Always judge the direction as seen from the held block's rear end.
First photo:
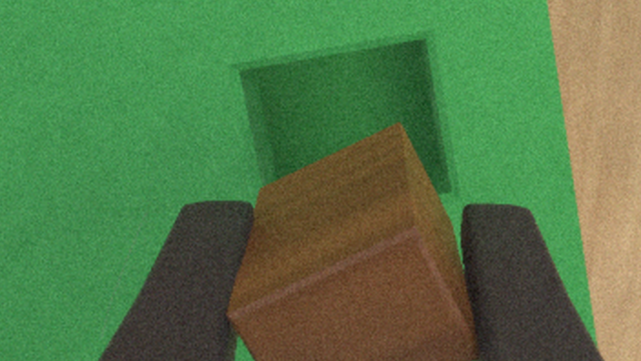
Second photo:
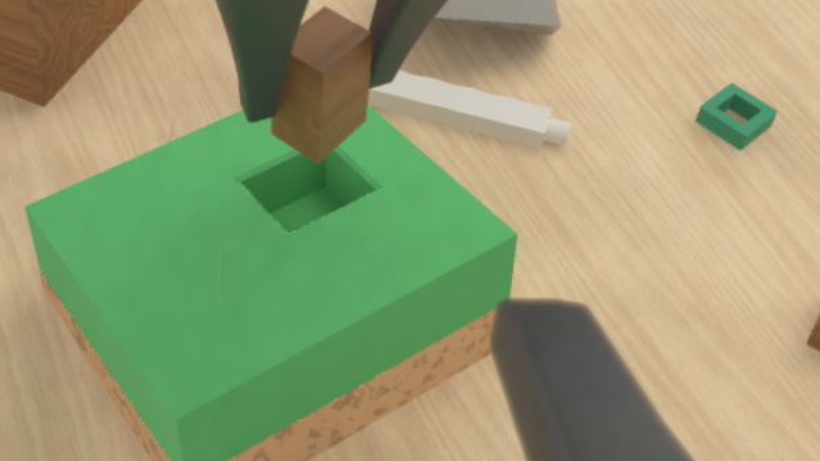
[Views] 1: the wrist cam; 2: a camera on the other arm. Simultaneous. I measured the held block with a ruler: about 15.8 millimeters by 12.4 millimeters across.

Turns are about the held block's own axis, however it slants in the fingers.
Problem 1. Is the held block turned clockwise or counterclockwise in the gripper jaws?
Counterclockwise
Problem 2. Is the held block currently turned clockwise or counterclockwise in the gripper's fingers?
Counterclockwise
